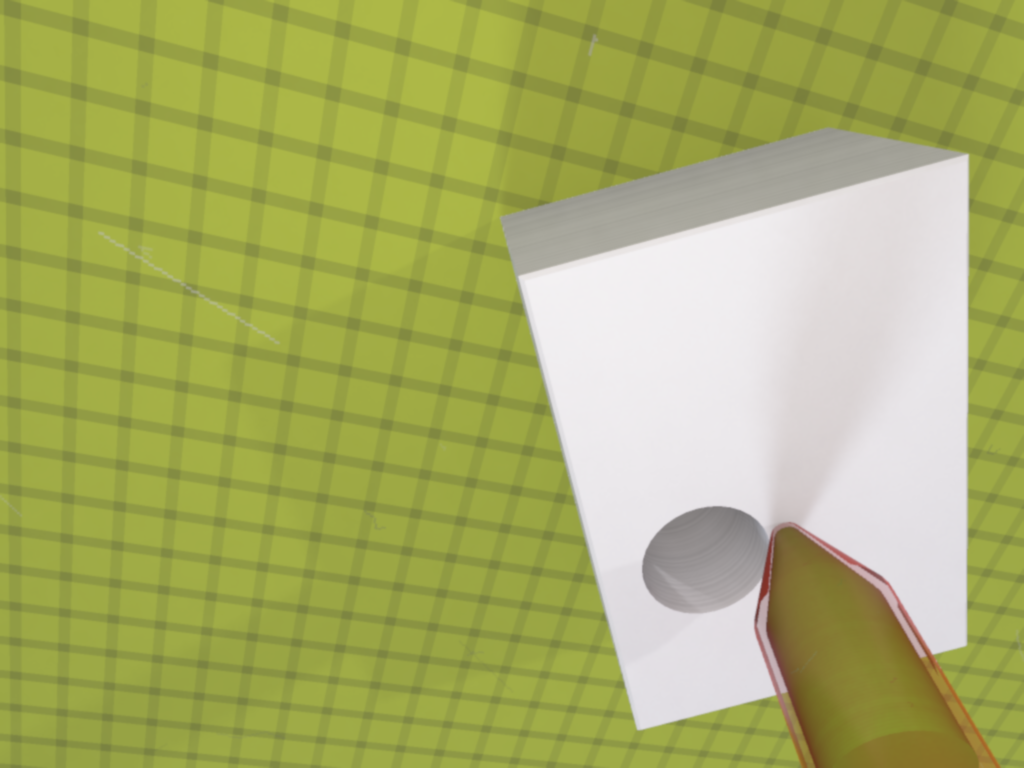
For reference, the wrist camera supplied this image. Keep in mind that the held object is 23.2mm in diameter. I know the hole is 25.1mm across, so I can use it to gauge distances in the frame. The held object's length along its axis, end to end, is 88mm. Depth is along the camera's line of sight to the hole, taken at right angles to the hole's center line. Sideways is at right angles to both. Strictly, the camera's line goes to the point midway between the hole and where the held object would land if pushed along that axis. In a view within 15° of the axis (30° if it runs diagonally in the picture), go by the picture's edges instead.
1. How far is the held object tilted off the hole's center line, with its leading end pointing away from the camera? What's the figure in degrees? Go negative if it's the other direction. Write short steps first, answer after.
Leading end at (786, 534)
30 mm back along its center line: (846, 662)
If it were straight, that would be at (866, 649)
The difference has a component of 3.6 px away from the camera
At about 4.64 px/mm, that's 3.6 / 4.64 = 0.8 mm
Its tail end leans asin(0.8 / 30) = 2° that way, so its leading end points toward the camera
Answer: -2
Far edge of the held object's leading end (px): (791, 544)
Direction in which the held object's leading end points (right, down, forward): [0.00, -0.48, 0.88]
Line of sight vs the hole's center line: 41°
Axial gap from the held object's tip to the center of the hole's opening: 0.5 mm
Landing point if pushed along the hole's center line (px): (784, 532)
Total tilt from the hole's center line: 7°
